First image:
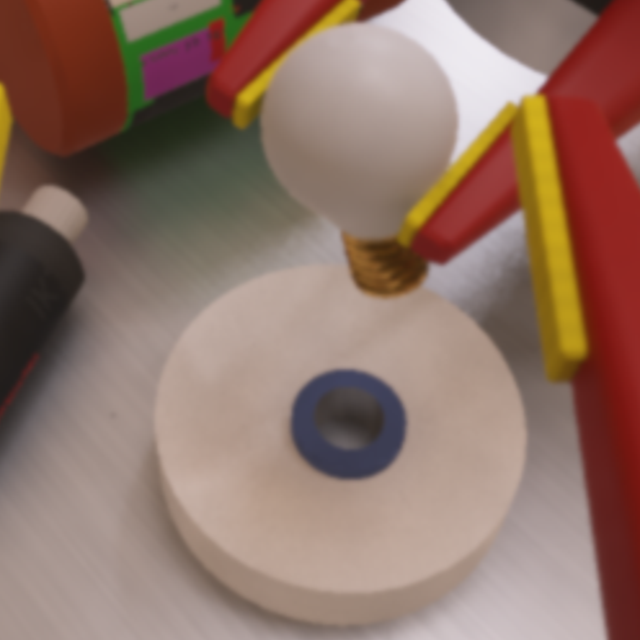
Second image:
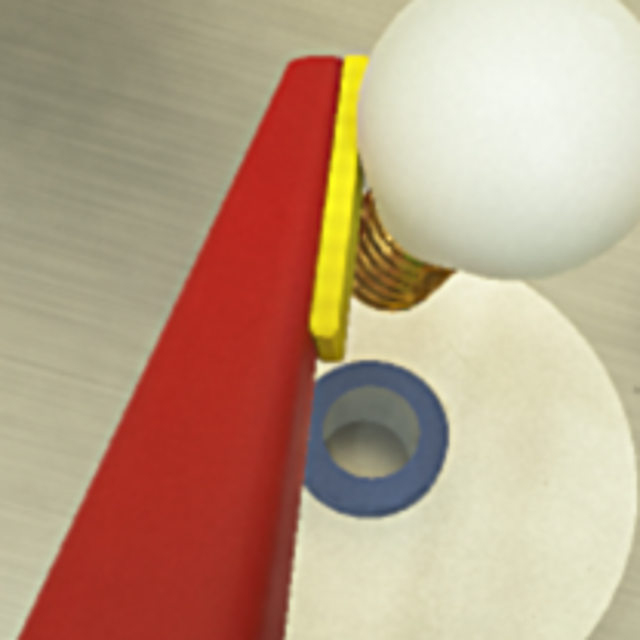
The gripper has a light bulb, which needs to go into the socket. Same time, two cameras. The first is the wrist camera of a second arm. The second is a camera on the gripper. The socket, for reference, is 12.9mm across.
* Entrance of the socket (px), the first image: (349, 417)
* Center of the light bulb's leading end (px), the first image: (390, 273)
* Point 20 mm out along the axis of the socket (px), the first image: (358, 357)
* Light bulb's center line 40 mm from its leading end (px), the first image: (342, 42)
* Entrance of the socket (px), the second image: (371, 431)
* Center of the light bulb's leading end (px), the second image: (382, 261)
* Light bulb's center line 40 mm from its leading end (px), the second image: (595, 39)
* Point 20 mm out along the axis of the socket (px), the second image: (386, 367)
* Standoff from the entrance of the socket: 45.3 mm
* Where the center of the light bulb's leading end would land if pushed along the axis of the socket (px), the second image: (349, 431)
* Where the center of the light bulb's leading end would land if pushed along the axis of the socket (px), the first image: (363, 424)
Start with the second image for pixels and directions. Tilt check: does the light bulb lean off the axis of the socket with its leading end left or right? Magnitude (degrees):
Left, 18 deg
